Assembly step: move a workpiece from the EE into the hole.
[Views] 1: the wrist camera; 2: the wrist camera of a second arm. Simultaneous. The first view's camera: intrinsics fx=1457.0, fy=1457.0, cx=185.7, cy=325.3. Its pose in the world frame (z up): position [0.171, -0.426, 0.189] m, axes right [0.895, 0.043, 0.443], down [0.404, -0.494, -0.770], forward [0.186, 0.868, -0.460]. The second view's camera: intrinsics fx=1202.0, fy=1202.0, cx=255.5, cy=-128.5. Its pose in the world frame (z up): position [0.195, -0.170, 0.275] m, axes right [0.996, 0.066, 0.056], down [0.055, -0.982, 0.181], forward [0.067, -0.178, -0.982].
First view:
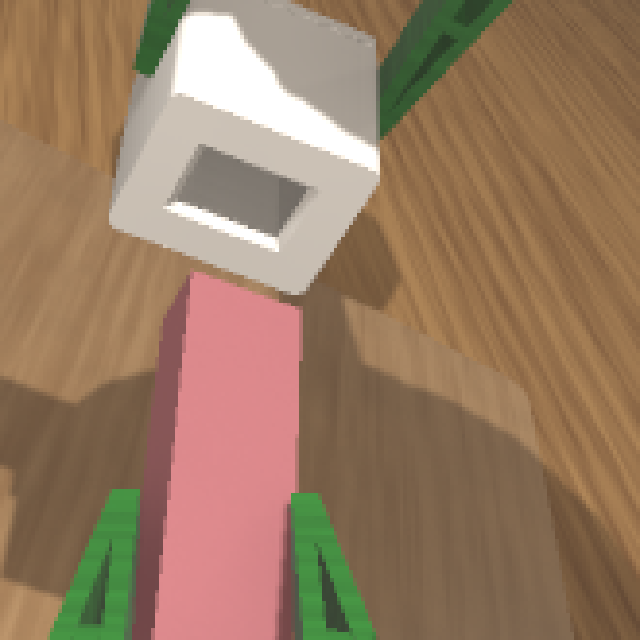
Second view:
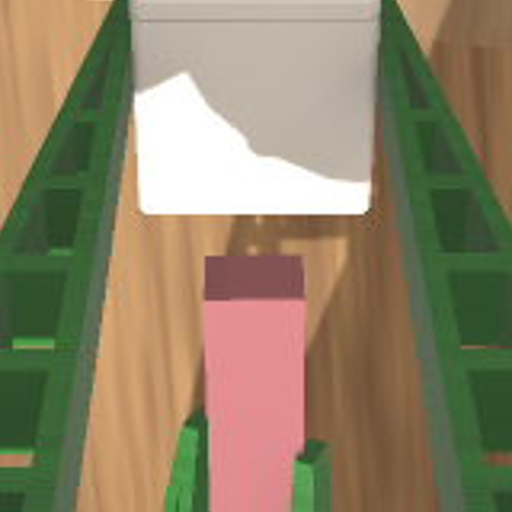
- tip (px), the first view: (231, 313)
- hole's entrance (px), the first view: (240, 199)
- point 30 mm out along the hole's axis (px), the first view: (227, 351)
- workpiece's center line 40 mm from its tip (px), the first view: (212, 568)
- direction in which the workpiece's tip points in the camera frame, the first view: [0.07, -0.70, 0.71]
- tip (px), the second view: (254, 276)
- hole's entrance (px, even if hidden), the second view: (254, 153)
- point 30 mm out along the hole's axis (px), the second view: (253, 311)
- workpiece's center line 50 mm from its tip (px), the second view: (256, 503)
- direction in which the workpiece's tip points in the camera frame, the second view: [-0.01, -0.91, -0.42]
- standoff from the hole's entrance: 23 mm
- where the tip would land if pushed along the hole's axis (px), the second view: (254, 153)
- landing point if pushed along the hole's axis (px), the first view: (241, 199)
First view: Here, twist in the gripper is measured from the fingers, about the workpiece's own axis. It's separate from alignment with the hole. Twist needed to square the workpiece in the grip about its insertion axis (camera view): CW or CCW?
CCW
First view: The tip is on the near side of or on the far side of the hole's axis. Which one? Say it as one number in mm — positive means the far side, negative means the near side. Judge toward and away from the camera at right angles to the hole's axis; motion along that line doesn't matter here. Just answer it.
0
